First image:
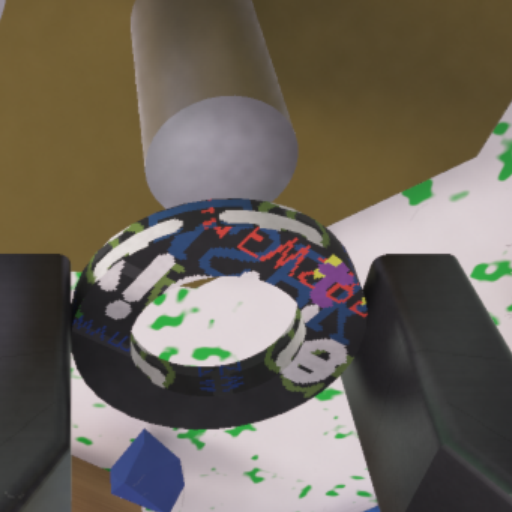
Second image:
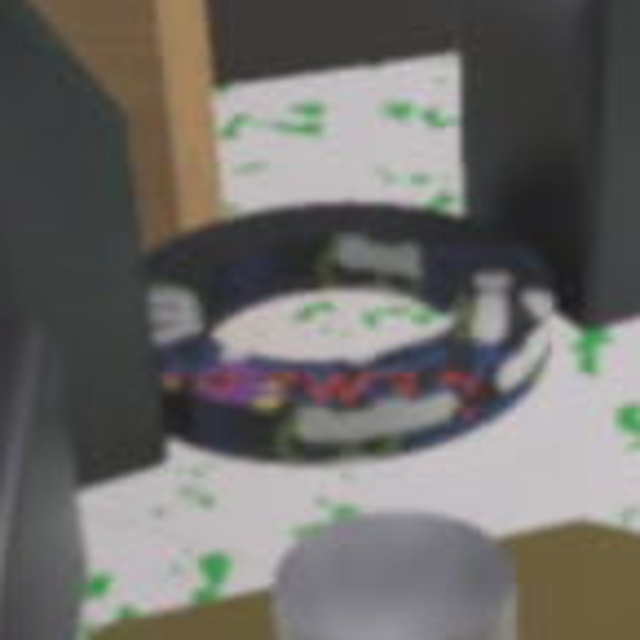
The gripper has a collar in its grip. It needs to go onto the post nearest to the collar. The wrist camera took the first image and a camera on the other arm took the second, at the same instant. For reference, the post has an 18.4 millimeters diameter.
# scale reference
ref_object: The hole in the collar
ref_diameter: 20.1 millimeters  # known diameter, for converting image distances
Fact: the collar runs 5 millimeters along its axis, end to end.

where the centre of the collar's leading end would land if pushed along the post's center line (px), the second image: (341, 502)
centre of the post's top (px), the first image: (221, 163)
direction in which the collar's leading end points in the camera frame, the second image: [0.05, 0.83, 0.55]
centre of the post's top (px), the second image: (393, 576)
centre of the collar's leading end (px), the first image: (211, 310)
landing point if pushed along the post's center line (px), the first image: (199, 235)
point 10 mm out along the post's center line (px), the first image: (231, 215)
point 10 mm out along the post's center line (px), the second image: (387, 465)
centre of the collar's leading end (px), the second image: (330, 351)

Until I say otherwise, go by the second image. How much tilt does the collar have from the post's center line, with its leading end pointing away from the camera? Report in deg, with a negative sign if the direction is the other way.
0

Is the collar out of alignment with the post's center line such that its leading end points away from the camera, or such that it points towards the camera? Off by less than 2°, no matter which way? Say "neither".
neither

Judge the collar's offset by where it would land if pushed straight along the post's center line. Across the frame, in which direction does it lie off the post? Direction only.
left

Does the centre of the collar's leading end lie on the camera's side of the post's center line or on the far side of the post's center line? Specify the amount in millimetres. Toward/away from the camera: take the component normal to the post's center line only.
far side, 11 mm

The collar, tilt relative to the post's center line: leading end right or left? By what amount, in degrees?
0°
